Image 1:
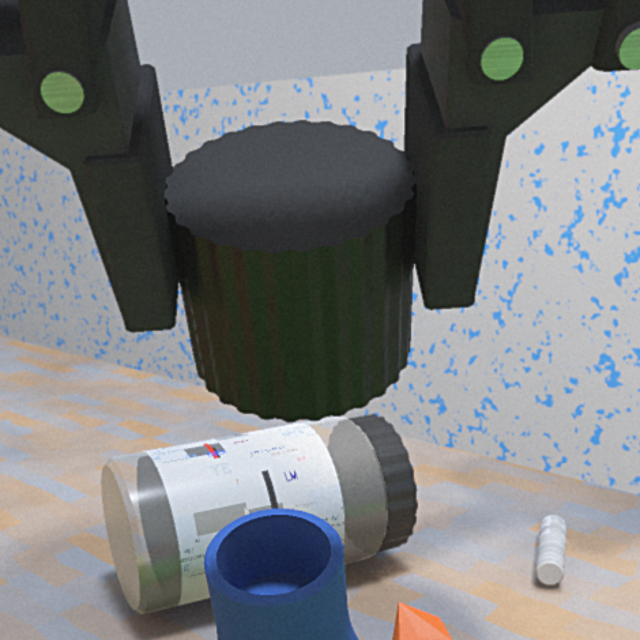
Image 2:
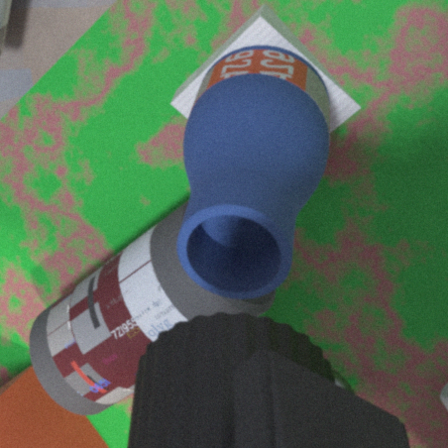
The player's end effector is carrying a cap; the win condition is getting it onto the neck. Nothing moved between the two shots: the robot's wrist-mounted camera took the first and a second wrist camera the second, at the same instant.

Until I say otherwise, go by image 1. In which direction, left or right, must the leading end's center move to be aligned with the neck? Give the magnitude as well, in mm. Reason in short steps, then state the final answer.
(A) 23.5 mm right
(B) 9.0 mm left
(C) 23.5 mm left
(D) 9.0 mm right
Leading end at (301, 347), neck at (273, 552)
Gap along the axis ≈ 45.3 mm
Pushed straight on, it lands at (320, 550)
Its miss has a component of 46.7 px right
Scale that way ≈ 5.2 px/mm
Offset = 46.7 / 5.2 = 9.0 mm
Final answer: B
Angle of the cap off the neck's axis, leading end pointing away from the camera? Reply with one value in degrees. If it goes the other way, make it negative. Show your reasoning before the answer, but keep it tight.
Leading end at (301, 347)
20 mm back along its center line: (293, 239)
If it were straight, that would be at (291, 229)
The difference has a component of 8.7 px toward the camera
At about 2.87 px/mm, that's 8.7 / 2.87 = 3.0 mm
Its back end leans asin(3.0 / 20) = 9° that way, so its leading end points away from the camera
Final answer: 9
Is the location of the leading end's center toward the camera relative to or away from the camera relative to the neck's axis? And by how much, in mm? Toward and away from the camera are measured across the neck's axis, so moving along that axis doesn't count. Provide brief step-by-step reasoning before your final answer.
Image 1: leading end at (301, 347), neck at (273, 552)
Image 2: leading end at (234, 383), neck at (233, 254)
Let g be the gap along the axis, d the offset away from image 1's camera, and s the offset to the right in image 1
s ≈ 9.0 mm
In image 1 it looks 32.1 mm out along the axis: 0.73 g + 0.69 d - 0.02 s = 32.1
In image 2 it looks 4.5 mm across the axis (right is positive): -0.91 d + 0.41 s = 4.5
Solving: g = 45.1 mm, d = -0.9 mm
Final answer: toward, 0.9 mm
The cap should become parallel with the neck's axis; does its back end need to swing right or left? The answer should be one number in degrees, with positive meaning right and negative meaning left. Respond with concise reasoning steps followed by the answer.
Leading end at (301, 347)
20 mm back along its center line: (293, 239)
If it were straight, that would be at (291, 229)
The difference has a component of 0.9 px right
At about 6.83 px/mm, that's 0.9 / 6.83 = 0.1 mm
Its back end leans asin(0.1 / 20) = 0° that way
Final answer: 0
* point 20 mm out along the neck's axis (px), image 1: (262, 472)
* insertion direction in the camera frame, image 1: [0.07, 0.78, 0.62]
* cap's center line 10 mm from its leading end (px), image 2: (234, 432)
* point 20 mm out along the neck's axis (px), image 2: (221, 312)
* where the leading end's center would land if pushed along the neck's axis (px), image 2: (257, 232)
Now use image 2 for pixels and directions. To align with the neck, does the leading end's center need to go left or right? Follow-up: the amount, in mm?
left, 4.7 mm
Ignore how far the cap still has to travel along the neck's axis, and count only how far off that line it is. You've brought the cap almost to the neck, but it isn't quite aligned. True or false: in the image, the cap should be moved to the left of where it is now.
True
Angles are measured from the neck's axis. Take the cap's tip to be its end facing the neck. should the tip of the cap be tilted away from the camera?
yes
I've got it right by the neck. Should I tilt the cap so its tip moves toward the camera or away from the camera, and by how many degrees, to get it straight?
Tip away from the camera, 3°
